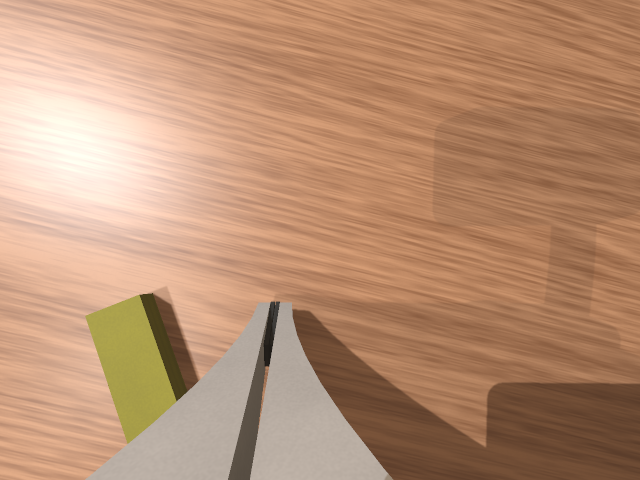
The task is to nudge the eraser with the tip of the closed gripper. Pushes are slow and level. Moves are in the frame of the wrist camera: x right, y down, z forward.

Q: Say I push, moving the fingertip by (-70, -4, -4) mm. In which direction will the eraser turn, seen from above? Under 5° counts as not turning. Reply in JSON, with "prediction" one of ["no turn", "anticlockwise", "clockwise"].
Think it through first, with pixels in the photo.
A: The push goes from (275, 311) to (96, 304).
In the photo, it goes mostly left.
The center of mass is at (142, 366).
The push's line passes above the center of mass.
Pushing left, above the center of mass, turns it counterclockwise.
Answer: {"prediction": "anticlockwise"}

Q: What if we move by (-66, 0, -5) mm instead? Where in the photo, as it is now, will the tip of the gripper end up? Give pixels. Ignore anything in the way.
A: (104, 314)
